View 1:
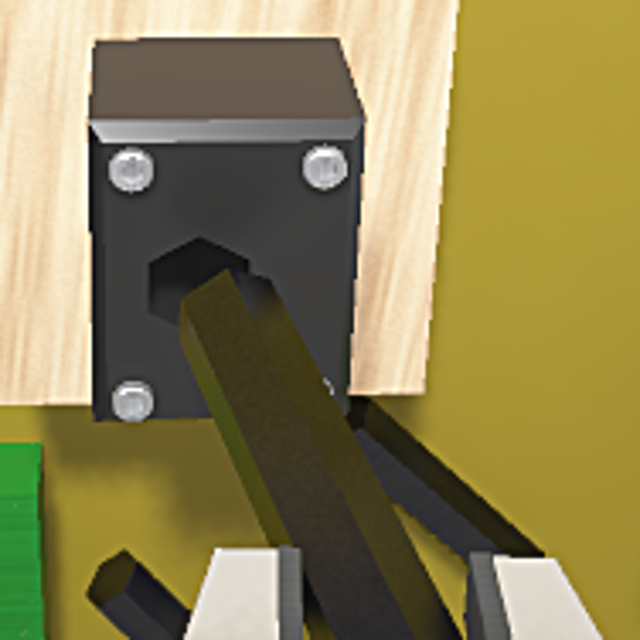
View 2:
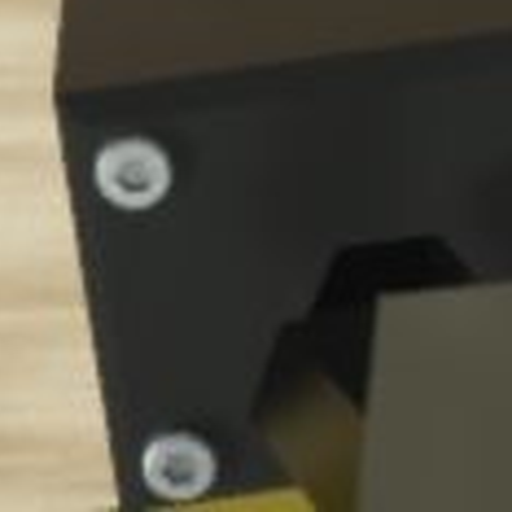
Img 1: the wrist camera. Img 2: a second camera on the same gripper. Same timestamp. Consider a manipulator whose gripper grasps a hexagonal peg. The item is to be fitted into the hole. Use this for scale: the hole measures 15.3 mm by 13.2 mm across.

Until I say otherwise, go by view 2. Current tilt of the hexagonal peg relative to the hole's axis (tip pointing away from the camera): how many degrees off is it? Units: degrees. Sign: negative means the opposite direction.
17
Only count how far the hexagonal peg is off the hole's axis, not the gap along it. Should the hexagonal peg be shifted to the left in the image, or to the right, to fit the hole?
It should be shifted to the right.
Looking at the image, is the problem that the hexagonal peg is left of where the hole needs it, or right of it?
It's left of it.
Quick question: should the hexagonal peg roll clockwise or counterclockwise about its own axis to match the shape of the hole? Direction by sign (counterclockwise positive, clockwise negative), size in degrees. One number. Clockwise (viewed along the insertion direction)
0
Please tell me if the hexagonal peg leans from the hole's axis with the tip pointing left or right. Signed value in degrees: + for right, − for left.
-12
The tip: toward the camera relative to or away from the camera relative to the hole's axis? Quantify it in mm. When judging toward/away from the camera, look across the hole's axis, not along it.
toward, 2 mm
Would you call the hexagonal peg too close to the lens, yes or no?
Yes
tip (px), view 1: [223, 306]
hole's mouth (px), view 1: [199, 286]
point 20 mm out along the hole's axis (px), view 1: [206, 384]
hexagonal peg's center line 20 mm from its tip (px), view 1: [286, 435]
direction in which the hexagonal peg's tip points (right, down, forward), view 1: [-0.36, -0.52, 0.77]
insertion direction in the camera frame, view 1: [-0.08, -0.36, 0.93]
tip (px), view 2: [338, 394]
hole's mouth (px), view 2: [398, 320]
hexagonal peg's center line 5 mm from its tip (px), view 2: [354, 413]
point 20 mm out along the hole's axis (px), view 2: [427, 483]
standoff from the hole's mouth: 12 mm
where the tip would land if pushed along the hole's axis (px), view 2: [326, 302]
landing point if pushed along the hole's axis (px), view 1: [217, 252]
